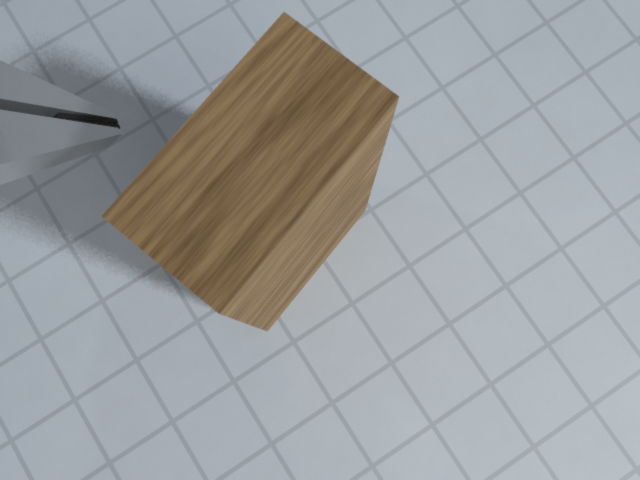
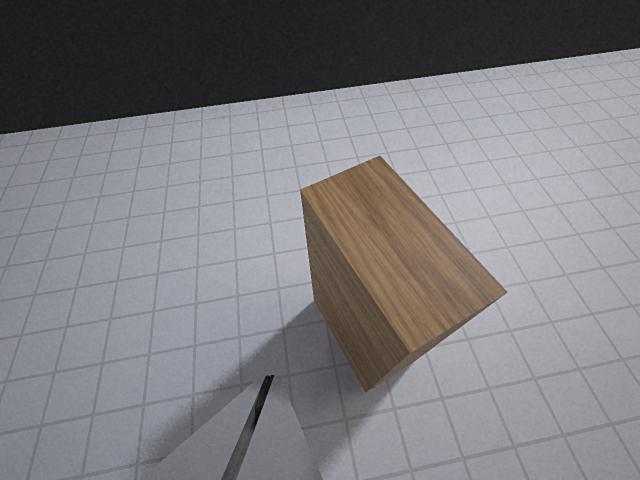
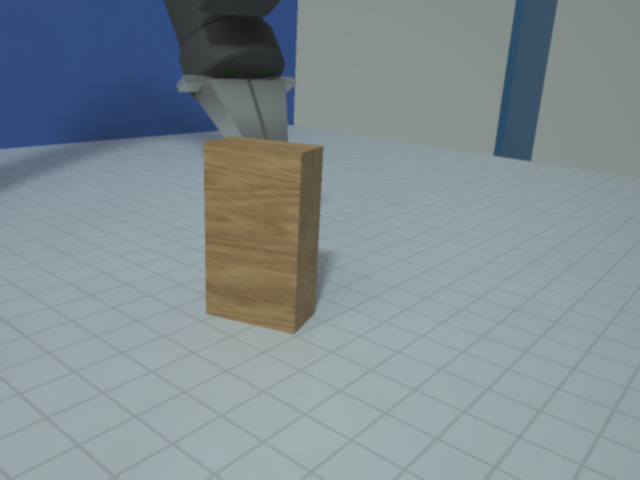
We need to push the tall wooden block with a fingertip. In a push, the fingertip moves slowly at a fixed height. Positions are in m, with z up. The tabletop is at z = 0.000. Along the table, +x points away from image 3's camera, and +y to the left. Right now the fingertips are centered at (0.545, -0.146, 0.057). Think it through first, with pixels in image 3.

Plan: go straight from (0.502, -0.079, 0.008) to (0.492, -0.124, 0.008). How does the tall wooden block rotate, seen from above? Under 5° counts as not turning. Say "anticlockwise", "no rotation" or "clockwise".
Center of mass: (262, 232)
Path: (177, 290) to (243, 299)
The line of the push goes through the center of mass.
That leaves almost no lever to turn it.
Answer: no rotation
